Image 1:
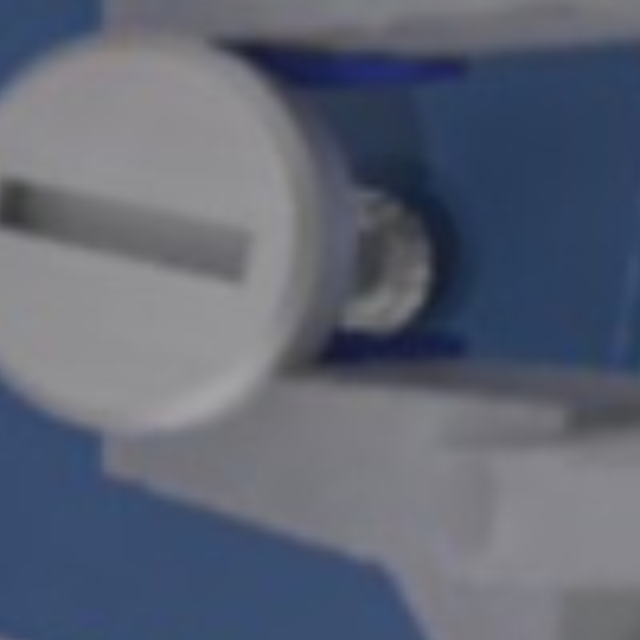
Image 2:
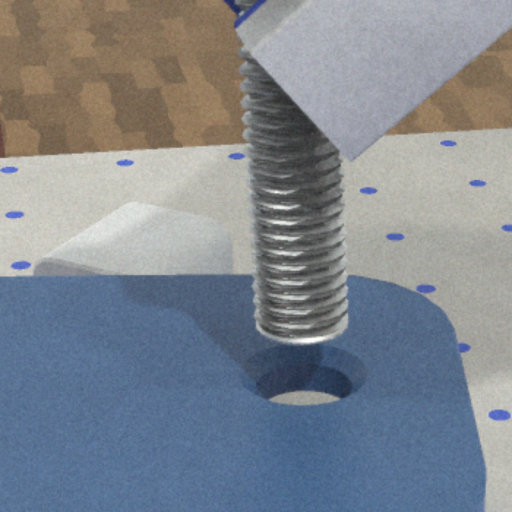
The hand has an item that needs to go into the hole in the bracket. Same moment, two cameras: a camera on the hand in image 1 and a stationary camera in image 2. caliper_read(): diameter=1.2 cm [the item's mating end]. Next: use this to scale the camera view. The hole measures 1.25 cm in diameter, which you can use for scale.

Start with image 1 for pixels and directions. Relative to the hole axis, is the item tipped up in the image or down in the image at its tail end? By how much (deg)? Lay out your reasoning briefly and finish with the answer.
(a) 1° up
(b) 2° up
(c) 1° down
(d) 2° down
Leading end at (361, 263)
50 mm back along its center line: (160, 234)
If it were straight, that would be at (169, 269)
The difference has a component of 34.5 px up in the image
At about 16.93 px/mm, that's 34.5 / 16.93 = 2.0 mm
Its tail end leans asin(2.0 / 50) = 2° that way, so its leading end points down in the image
=> b
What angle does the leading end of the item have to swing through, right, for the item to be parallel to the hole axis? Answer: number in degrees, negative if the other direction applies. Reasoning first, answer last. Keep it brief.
Leading end at (361, 263)
50 mm back along its center line: (160, 234)
If it were straight, that would be at (169, 269)
The difference has a component of 9.3 px left
At about 16.08 px/mm, that's 9.3 / 16.08 = 0.6 mm
Its tail end leans asin(0.6 / 50) = 1° that way, so its leading end points right
=> -1
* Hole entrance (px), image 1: (384, 250)
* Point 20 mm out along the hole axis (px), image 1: (327, 251)
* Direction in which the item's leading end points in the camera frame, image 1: [0.29, 0.06, 0.95]
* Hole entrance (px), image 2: (303, 373)
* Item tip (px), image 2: (302, 327)
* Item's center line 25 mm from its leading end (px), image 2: (293, 133)
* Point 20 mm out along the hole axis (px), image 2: (300, 229)
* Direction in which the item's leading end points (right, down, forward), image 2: [-0.03, 0.85, 0.53]
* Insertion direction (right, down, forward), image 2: [-0.05, 0.83, 0.56]
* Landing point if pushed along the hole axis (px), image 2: (303, 377)
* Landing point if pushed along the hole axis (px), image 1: (380, 262)
